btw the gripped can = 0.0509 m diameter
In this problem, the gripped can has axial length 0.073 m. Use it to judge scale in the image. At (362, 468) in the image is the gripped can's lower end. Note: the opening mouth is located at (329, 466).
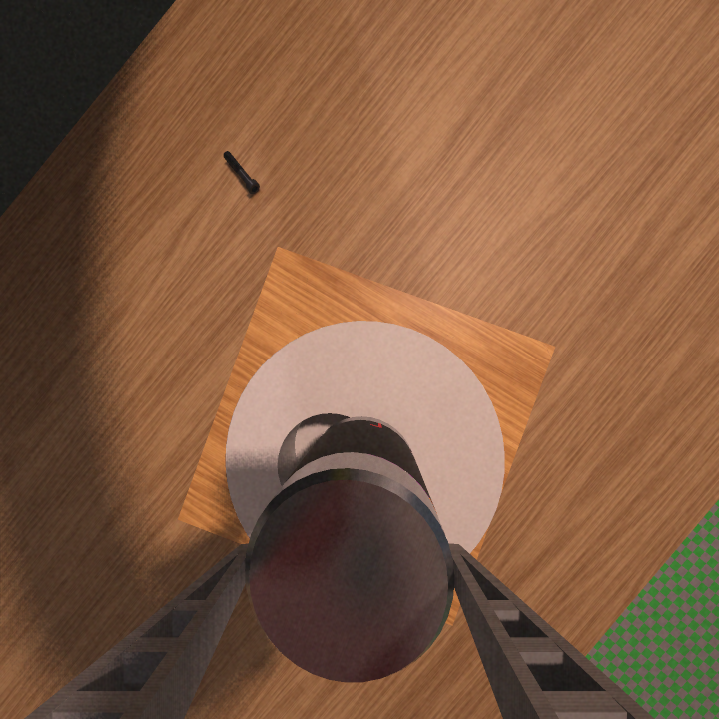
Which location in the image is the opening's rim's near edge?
(339, 414)
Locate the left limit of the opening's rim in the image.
(278, 456)
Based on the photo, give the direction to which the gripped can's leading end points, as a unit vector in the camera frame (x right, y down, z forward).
[0.06, 0.01, 1.00]
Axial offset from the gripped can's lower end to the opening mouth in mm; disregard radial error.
3.6 mm
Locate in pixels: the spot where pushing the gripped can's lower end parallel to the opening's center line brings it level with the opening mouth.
(362, 465)
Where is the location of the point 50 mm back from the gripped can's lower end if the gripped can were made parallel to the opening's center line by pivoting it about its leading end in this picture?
(360, 527)
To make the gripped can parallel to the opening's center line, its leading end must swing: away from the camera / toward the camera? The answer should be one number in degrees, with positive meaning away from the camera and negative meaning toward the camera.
0
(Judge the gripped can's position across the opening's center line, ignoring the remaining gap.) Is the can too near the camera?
Yes
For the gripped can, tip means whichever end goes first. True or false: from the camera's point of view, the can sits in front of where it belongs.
True
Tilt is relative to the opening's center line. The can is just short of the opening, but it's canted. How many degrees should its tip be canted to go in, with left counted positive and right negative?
+2°
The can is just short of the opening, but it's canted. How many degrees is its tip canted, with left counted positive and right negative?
-2°
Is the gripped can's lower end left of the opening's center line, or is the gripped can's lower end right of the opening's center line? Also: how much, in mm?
right, 15.9 mm
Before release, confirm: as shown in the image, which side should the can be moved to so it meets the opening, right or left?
Left
